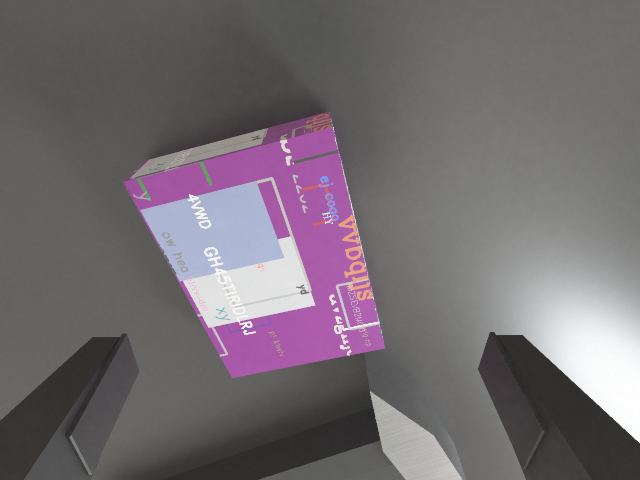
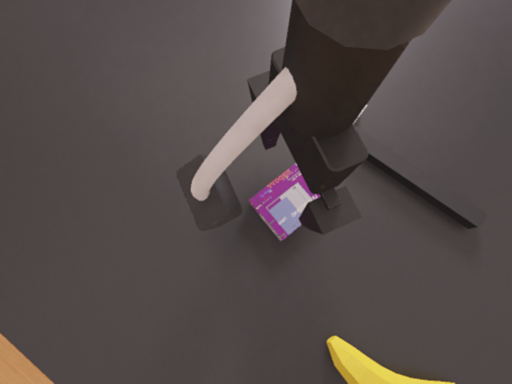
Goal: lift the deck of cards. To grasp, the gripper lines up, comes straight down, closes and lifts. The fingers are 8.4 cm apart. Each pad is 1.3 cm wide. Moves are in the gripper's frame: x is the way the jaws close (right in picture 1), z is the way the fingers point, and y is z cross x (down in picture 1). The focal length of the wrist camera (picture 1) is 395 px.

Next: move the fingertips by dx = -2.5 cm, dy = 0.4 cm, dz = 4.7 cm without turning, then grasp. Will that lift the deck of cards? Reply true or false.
false

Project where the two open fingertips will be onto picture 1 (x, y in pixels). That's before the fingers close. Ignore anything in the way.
(114, 255) and (359, 255)
